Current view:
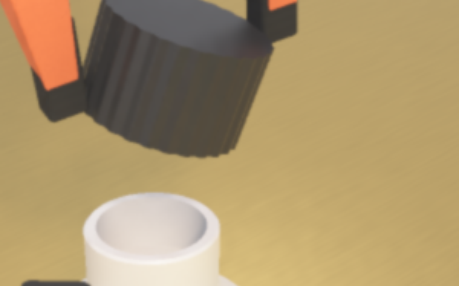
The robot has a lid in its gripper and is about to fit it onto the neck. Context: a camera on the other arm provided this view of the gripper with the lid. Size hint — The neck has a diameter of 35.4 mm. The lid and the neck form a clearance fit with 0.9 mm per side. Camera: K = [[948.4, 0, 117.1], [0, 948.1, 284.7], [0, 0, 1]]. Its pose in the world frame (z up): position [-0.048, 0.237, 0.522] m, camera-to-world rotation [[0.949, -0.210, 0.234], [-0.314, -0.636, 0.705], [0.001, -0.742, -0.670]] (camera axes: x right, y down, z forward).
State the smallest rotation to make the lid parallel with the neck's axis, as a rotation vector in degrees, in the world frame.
[-4, -18, 2]

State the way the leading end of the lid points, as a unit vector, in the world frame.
[-0.31, -0.05, -0.95]

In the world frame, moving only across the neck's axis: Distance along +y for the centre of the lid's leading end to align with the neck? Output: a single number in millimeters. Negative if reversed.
-2.7

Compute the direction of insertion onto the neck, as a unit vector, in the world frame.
[0.00, -0.14, -0.99]

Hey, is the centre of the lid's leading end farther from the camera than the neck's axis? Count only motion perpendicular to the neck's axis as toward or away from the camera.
Yes

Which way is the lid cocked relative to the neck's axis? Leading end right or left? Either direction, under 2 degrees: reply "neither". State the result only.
Left

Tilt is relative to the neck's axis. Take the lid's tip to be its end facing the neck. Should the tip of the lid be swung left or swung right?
It should be swung right.

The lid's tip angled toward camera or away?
toward

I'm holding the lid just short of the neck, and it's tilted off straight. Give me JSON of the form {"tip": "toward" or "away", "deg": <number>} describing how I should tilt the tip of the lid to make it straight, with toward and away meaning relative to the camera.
{"tip": "away", "deg": 2}
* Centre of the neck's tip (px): (151, 224)
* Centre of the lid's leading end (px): (157, 115)
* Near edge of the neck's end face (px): (151, 260)
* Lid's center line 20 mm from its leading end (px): (182, 39)
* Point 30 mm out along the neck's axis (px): (148, 118)
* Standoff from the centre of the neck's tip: 28.9 mm
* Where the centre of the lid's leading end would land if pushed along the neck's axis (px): (159, 217)
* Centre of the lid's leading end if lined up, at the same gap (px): (148, 122)
